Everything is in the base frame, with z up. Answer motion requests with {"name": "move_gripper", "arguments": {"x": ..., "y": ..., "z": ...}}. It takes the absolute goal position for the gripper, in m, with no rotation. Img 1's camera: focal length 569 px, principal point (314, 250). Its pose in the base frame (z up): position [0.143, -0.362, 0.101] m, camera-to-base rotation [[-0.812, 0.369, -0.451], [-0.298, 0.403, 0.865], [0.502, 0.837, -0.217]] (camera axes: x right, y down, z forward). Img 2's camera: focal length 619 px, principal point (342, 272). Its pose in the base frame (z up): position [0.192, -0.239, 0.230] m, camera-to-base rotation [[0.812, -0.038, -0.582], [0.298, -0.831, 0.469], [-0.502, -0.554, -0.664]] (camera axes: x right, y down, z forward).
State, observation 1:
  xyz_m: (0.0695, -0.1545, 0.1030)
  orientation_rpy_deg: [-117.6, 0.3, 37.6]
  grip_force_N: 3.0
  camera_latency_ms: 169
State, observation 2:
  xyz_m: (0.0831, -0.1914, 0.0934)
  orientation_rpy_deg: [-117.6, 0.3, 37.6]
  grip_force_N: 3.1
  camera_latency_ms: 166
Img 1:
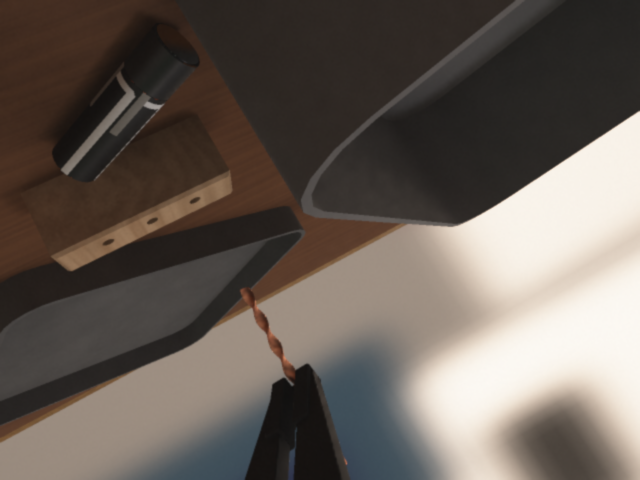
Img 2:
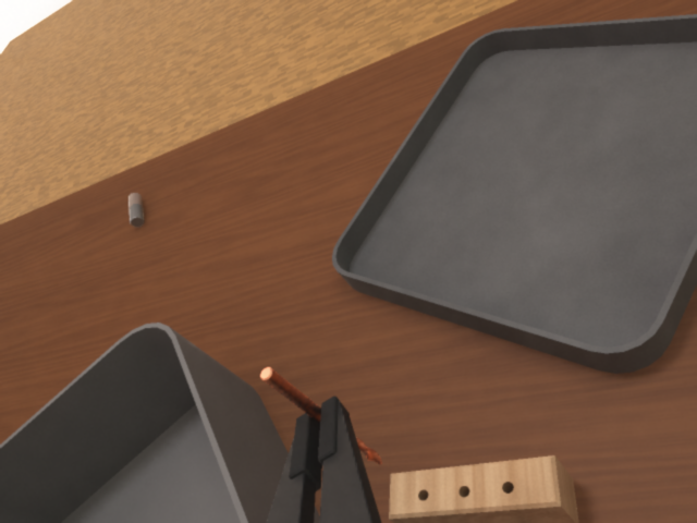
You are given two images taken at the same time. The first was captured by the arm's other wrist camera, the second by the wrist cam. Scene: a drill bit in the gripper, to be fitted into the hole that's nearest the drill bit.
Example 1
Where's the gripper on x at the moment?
0.0831
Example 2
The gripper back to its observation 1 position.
{"name": "move_gripper", "arguments": {"x": 0.0695, "y": -0.1545, "z": 0.1030}}
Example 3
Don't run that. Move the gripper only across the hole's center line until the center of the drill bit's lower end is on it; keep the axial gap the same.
{"name": "move_gripper", "arguments": {"x": 0.0831, "y": -0.1914, "z": 0.0934}}
